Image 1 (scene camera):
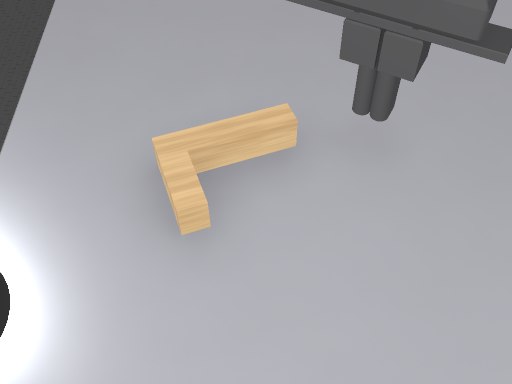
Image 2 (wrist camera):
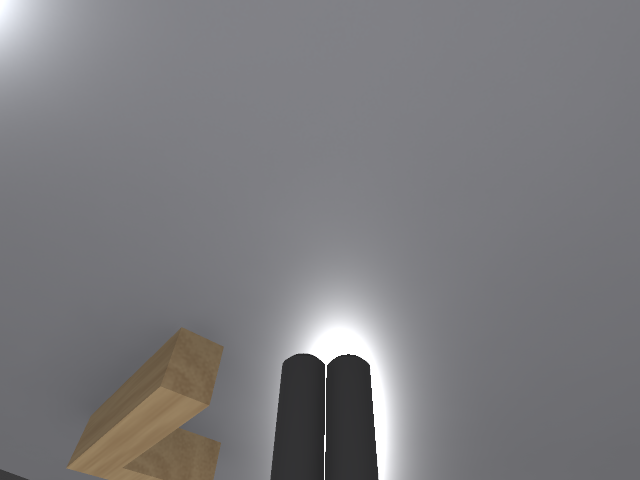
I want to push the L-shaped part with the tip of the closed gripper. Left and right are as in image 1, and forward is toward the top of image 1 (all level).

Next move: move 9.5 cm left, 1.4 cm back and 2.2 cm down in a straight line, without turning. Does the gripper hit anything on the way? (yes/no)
yes
